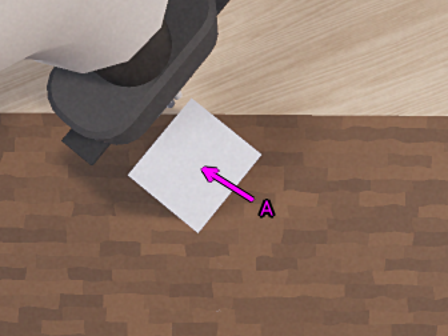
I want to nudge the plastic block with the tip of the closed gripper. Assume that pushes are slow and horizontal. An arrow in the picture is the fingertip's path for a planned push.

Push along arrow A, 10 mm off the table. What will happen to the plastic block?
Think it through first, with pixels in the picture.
The push goes from (251, 199) to (204, 169).
In the picture, it goes mostly left.
The center of mass is at (198, 166).
The push's line passes through the center of mass.
Pushing left, through the center of mass, slides it with almost no turn.
Answer: It slides along with almost no turn.
